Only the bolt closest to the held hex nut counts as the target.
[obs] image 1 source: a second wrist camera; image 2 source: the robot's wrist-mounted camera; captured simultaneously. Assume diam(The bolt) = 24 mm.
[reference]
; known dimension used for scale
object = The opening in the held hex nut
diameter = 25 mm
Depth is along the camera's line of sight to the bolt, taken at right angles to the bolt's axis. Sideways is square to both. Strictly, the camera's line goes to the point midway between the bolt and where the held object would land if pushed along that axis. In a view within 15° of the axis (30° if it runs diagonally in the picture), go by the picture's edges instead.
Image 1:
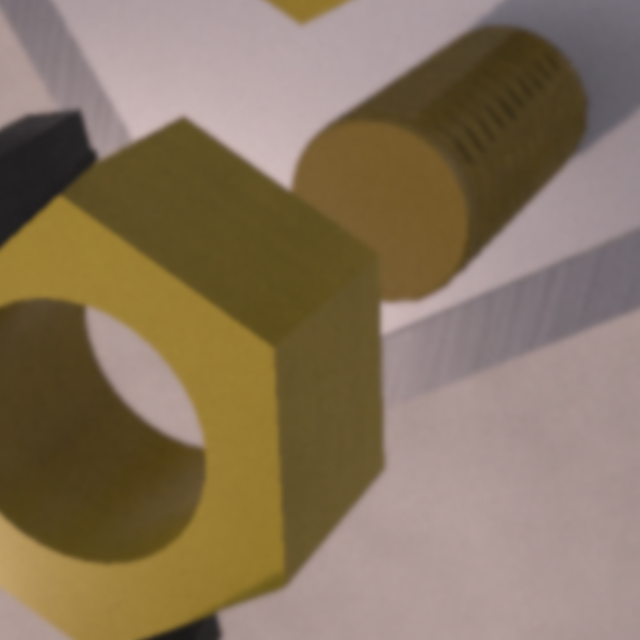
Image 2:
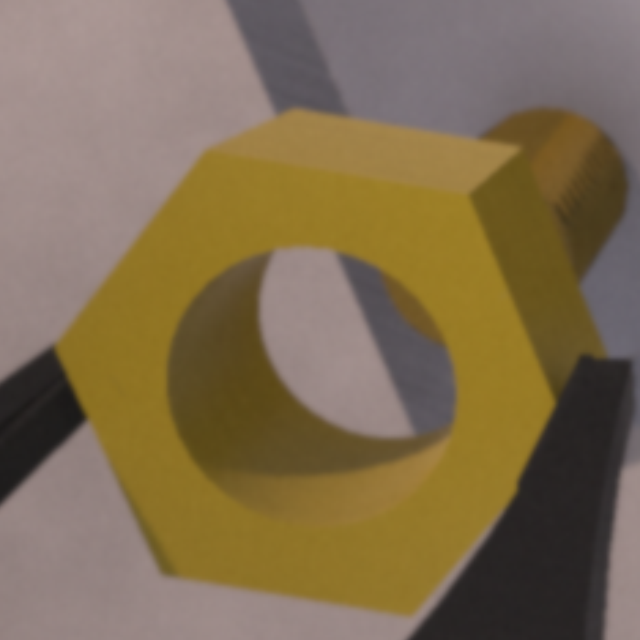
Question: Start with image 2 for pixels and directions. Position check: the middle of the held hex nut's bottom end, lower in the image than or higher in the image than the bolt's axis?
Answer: Higher
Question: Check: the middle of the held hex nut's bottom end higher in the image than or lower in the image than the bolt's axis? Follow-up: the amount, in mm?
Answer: 3.8 mm higher
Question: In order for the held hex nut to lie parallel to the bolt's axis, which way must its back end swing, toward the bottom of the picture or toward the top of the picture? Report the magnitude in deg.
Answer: 0°
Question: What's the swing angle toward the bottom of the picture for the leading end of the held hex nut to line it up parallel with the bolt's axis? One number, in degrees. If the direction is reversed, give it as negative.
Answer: 0
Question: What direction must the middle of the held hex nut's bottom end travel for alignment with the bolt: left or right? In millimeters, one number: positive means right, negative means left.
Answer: 0.1
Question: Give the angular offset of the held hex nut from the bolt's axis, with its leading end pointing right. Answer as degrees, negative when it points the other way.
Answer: 0
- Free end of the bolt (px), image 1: (379, 212)
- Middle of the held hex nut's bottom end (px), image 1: (199, 333)
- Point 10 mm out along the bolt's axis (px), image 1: (340, 243)
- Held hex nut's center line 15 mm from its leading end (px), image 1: (110, 404)
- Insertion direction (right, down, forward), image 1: [0.27, -0.29, 0.92]
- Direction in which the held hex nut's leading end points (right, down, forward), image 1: [0.27, -0.29, 0.92]
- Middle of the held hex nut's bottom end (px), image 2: (385, 317)
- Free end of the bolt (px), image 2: (474, 263)
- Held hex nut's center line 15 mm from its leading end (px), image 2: (333, 368)
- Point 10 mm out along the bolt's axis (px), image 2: (451, 287)
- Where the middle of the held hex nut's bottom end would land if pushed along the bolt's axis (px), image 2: (472, 232)
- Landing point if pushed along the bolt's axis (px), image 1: (349, 213)
